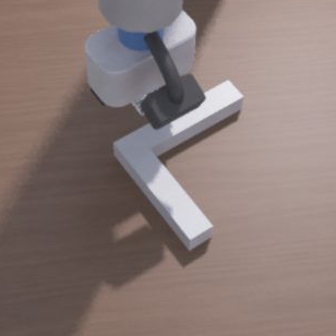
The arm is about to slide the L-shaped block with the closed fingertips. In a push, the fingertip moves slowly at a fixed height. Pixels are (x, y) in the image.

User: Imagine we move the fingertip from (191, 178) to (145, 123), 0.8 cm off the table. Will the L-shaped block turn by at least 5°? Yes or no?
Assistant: No
